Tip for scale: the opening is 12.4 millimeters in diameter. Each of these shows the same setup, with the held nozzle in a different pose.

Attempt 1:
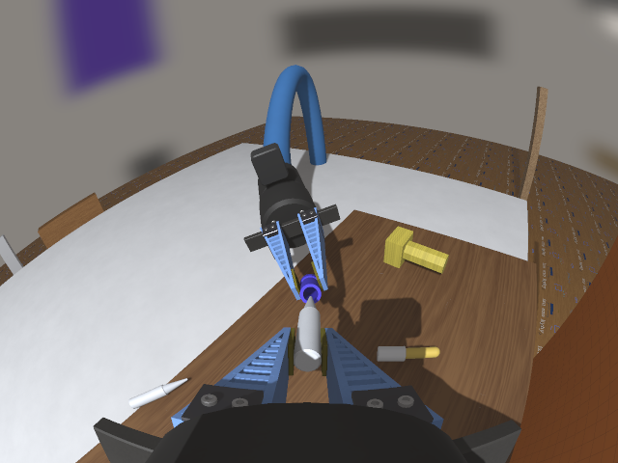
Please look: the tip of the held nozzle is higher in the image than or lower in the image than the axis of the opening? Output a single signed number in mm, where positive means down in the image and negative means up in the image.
0.0
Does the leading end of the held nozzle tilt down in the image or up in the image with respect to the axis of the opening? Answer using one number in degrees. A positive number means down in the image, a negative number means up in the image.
-8
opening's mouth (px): (310, 294)

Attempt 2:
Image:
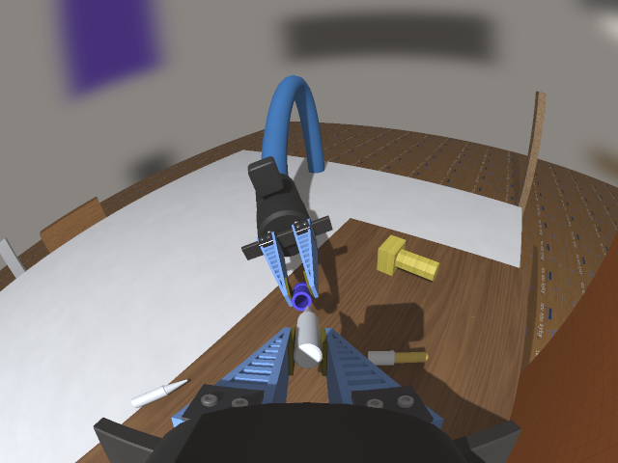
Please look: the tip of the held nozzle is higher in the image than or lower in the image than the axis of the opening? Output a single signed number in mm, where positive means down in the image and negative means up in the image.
-1.7
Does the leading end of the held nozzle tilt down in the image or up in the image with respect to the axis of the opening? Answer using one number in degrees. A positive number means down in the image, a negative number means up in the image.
-2
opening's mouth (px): (301, 301)

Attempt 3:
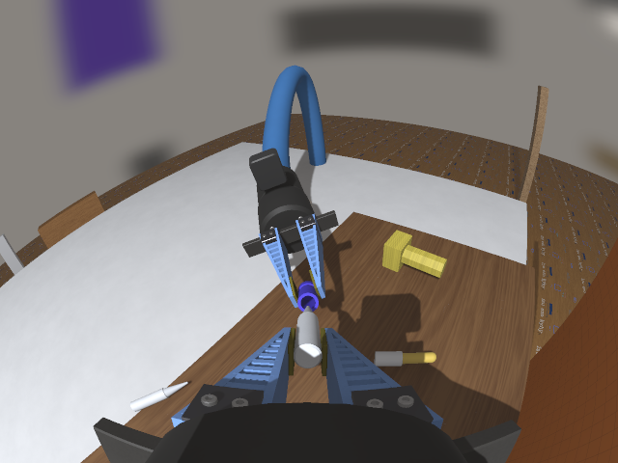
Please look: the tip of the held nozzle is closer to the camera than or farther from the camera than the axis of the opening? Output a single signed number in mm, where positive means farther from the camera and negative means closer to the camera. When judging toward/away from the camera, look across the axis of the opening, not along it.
0.0
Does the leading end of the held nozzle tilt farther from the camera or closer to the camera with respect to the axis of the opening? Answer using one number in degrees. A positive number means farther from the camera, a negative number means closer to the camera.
0
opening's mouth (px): (308, 302)

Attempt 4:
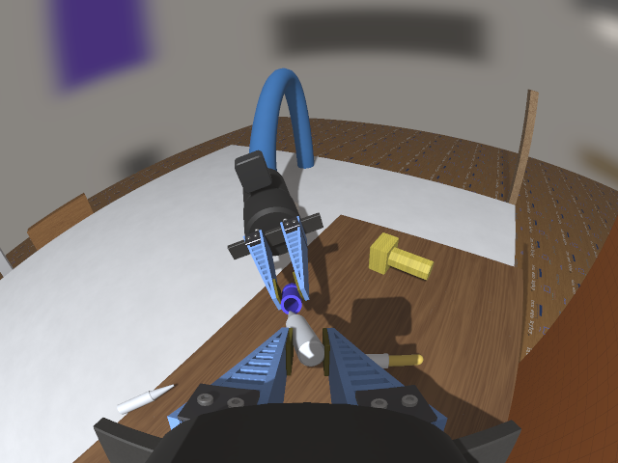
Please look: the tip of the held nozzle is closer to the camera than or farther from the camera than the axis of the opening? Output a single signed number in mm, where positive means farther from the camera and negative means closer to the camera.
+2.7
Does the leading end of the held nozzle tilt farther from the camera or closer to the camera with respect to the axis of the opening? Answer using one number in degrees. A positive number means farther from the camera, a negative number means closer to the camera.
+4
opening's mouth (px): (291, 305)
